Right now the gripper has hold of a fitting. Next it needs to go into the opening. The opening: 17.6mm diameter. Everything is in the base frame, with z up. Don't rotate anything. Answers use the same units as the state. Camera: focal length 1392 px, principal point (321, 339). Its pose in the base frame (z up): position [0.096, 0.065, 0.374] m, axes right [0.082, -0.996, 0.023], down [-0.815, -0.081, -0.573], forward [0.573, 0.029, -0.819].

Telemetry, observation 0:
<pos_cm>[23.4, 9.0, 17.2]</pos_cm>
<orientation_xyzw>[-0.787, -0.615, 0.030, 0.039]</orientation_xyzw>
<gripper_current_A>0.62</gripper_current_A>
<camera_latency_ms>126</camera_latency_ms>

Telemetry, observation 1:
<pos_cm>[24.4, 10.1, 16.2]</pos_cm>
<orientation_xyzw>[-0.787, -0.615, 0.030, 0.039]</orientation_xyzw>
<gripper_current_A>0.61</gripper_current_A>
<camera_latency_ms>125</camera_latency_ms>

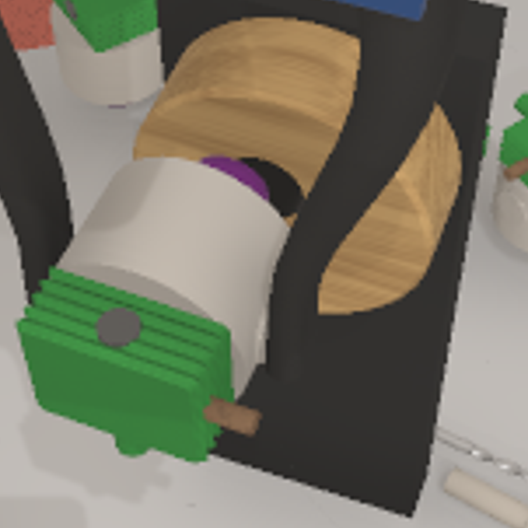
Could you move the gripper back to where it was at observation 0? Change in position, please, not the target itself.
[-1.0, -1.1, 1.0]
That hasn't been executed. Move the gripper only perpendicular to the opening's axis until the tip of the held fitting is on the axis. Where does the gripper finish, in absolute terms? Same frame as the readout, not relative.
[24.3, 9.9, 15.1]
